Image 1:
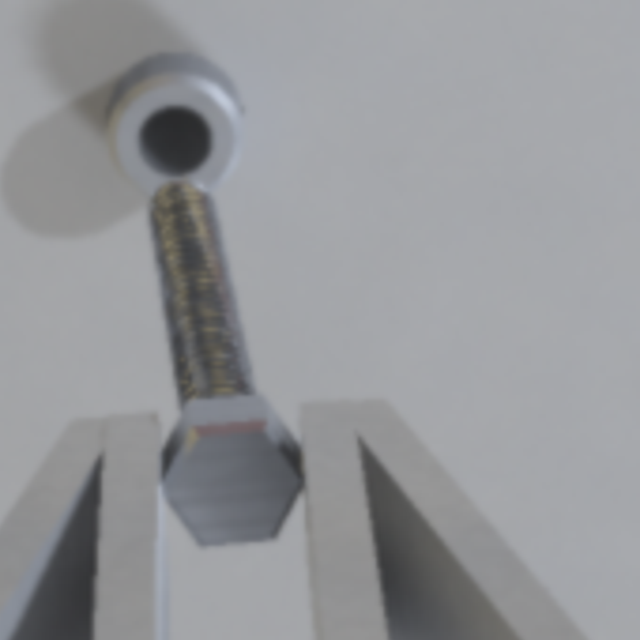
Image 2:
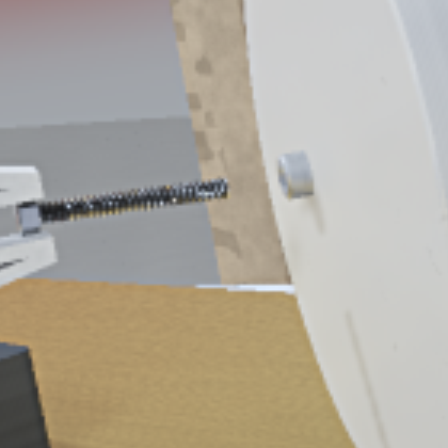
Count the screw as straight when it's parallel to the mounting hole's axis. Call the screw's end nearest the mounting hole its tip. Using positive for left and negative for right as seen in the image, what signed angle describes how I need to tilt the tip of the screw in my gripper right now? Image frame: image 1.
-3°
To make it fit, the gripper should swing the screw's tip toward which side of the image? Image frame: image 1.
Right
